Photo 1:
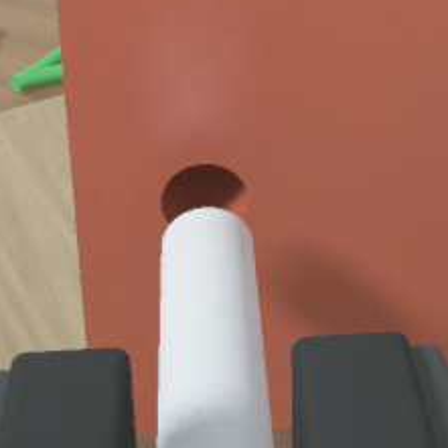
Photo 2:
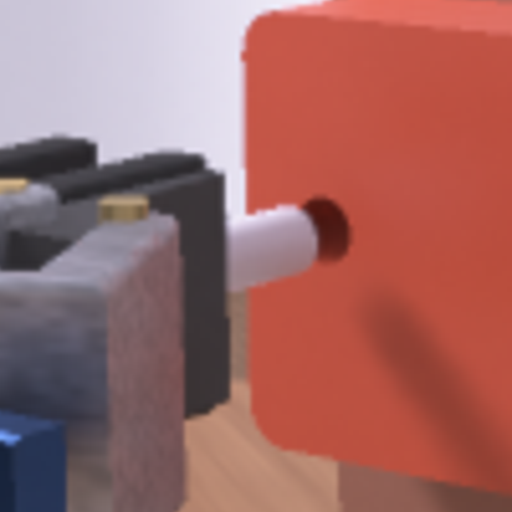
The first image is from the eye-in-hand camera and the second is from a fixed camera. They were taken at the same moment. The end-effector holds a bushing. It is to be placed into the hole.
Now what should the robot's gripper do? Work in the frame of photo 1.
It's lined up and straight, so guide it straight in.
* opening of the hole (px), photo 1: (204, 201)
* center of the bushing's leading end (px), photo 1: (207, 246)
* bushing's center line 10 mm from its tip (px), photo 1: (211, 341)
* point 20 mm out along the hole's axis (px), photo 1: (212, 392)
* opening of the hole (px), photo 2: (323, 231)
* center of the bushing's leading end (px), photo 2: (290, 240)
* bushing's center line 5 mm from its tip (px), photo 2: (260, 248)
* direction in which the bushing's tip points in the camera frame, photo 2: [0.65, -0.14, 0.75]
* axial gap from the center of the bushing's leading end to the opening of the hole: 5.5 mm
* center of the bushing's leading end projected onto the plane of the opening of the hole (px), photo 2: (324, 231)
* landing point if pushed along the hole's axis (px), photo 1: (205, 202)
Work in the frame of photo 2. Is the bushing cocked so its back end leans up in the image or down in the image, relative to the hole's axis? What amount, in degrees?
0°
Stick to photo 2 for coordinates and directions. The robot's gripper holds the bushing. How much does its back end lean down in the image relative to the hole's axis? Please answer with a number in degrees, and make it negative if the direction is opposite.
0
